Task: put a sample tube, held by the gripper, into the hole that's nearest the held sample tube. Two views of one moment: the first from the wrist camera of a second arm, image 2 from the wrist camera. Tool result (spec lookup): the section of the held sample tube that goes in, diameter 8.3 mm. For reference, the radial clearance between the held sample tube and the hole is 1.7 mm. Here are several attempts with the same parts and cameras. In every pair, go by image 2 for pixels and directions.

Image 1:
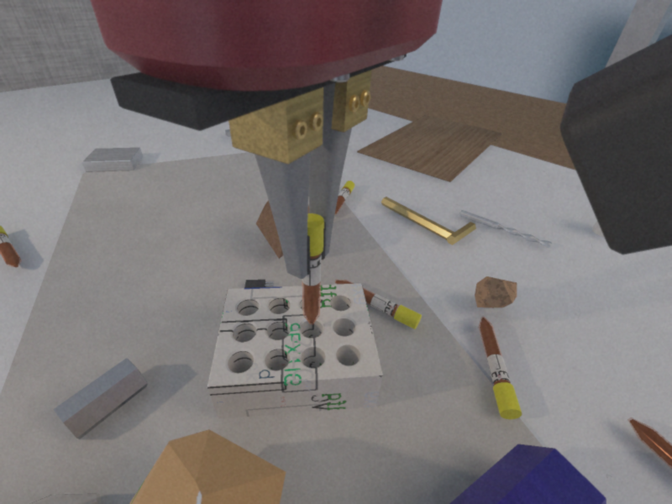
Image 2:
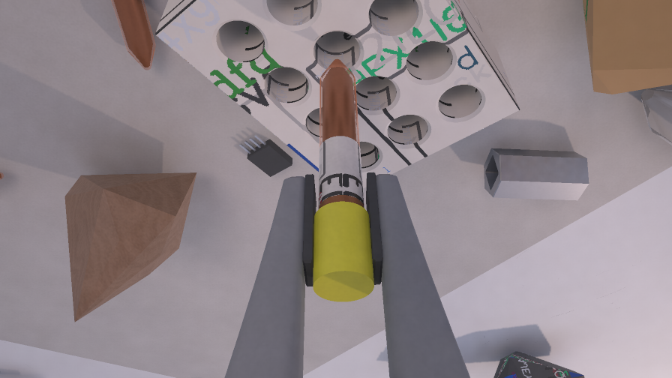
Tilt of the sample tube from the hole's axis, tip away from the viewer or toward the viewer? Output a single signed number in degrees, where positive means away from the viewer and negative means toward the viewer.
0

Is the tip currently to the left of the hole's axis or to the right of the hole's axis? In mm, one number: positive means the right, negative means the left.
0.0

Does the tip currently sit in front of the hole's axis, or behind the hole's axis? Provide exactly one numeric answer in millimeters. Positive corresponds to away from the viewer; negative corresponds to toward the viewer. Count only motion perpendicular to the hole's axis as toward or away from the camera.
0.0
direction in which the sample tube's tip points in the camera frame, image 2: [-0.02, -0.76, 0.65]

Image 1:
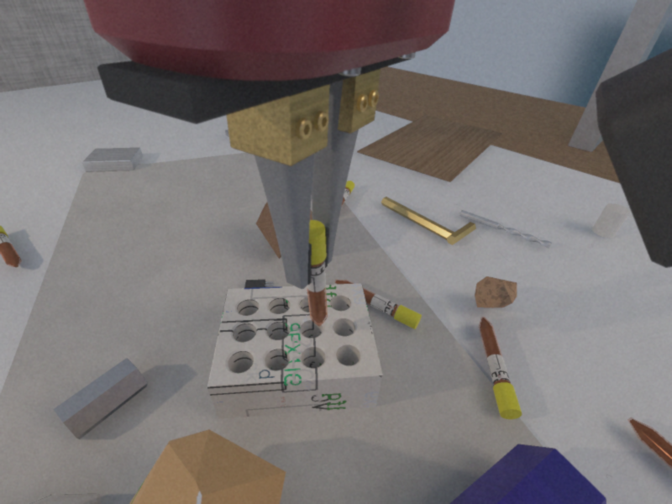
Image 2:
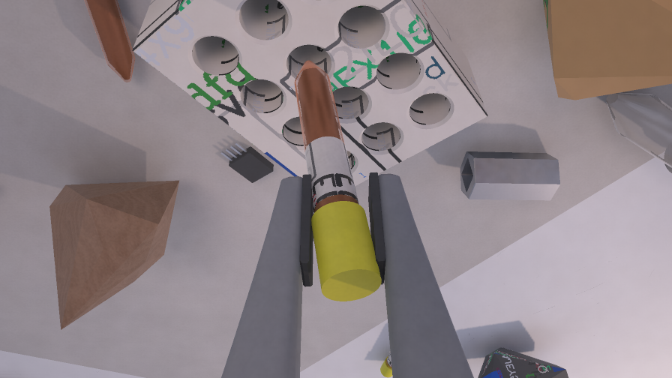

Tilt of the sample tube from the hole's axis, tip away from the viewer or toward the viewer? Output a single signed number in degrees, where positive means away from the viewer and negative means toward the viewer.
0

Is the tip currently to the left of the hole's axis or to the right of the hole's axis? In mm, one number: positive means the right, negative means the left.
-0.1

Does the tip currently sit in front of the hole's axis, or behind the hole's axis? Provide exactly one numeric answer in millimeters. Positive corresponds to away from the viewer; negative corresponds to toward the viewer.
-4.9
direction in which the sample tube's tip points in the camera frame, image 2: [-0.15, -0.75, 0.65]

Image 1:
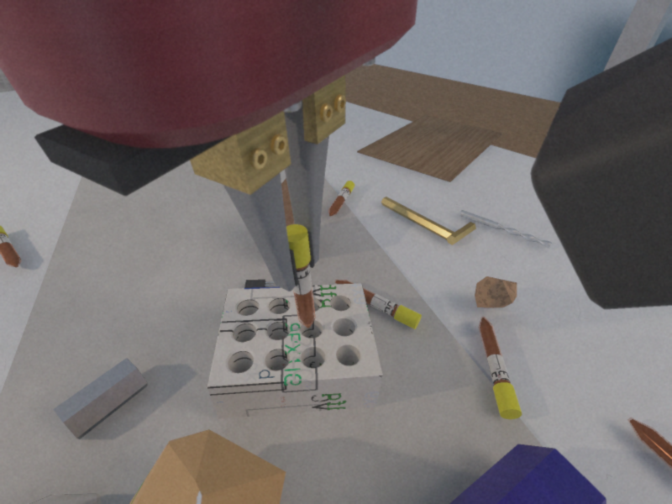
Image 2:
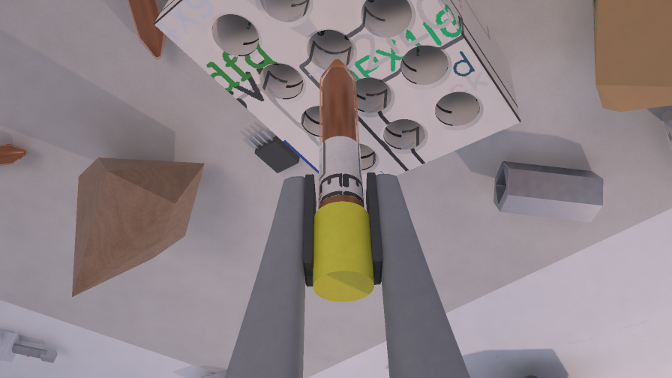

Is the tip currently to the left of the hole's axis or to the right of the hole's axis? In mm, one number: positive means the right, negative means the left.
2.2

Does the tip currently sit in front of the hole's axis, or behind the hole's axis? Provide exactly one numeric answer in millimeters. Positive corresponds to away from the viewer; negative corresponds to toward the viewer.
0.2
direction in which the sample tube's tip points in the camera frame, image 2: [-0.02, -0.76, 0.65]

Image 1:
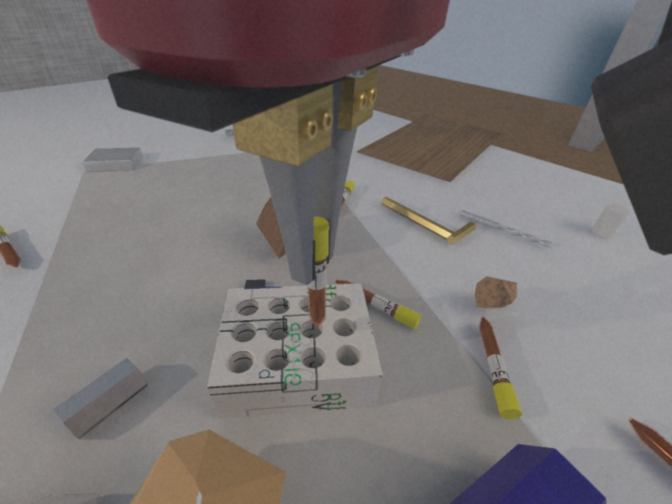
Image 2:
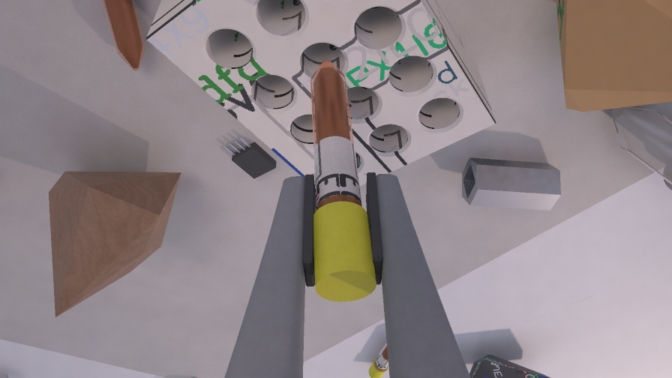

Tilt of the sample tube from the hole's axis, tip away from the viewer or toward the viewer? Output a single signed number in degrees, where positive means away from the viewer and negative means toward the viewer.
0

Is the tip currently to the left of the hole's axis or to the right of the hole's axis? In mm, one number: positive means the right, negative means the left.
1.0

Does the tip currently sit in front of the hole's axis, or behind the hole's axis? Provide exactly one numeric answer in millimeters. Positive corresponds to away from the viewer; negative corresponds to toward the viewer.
-4.4
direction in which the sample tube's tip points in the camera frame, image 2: [-0.06, -0.75, 0.65]

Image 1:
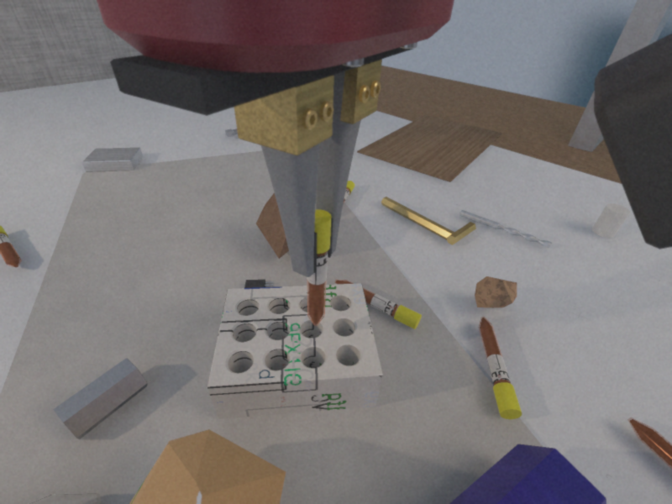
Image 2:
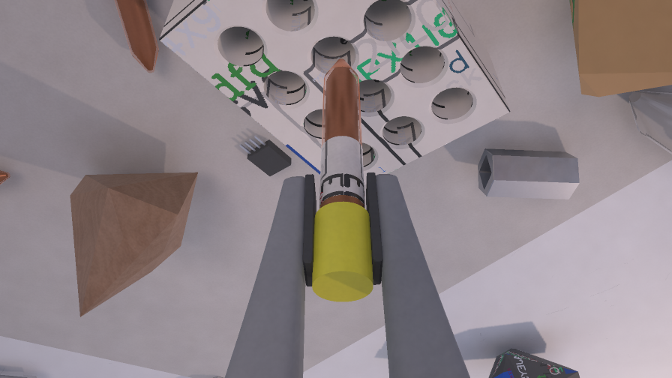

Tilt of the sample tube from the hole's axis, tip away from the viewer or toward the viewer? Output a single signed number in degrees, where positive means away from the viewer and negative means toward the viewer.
0

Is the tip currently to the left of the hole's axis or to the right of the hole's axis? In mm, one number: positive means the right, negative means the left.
2.0

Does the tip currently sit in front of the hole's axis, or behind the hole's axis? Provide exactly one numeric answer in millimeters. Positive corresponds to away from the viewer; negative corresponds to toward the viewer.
-3.9
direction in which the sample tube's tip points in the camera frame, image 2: [0.00, -0.76, 0.65]

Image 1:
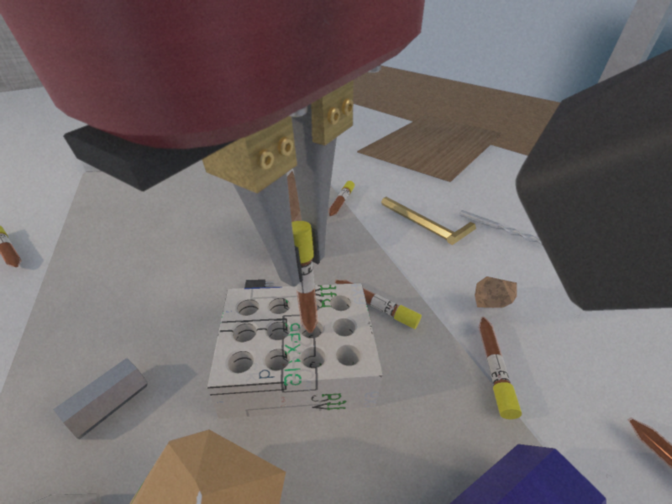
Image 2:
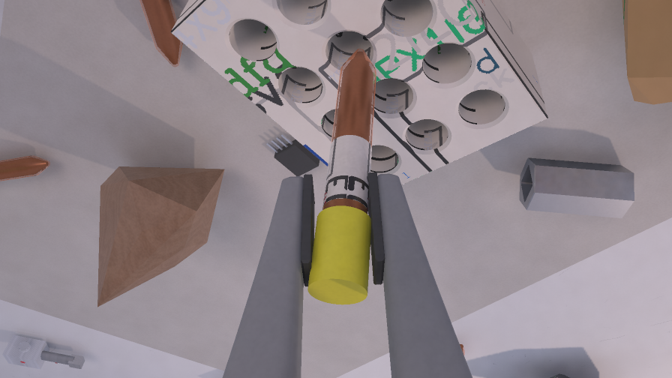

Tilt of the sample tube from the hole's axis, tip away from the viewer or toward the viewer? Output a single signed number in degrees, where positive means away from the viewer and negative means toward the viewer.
-5

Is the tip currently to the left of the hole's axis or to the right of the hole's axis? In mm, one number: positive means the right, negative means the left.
2.5

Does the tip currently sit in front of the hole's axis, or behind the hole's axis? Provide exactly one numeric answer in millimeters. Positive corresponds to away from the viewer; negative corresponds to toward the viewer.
-1.7
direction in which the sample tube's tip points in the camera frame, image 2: [0.09, -0.81, 0.59]
